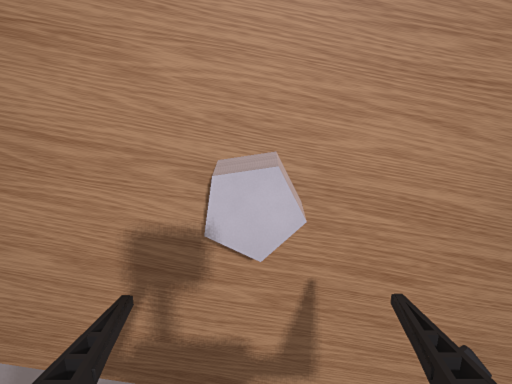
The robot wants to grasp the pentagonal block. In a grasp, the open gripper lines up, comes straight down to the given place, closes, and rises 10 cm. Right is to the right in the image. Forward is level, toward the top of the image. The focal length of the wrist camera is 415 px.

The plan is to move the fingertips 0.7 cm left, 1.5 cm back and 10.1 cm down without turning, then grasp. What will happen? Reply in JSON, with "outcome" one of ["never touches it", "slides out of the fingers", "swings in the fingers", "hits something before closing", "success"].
{"outcome": "slides out of the fingers"}

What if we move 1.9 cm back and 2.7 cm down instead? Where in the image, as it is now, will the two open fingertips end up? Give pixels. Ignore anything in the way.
(152, 300) and (370, 299)

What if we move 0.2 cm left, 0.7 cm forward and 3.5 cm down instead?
(147, 246) and (366, 245)

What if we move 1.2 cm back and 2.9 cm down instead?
(152, 286) and (370, 285)
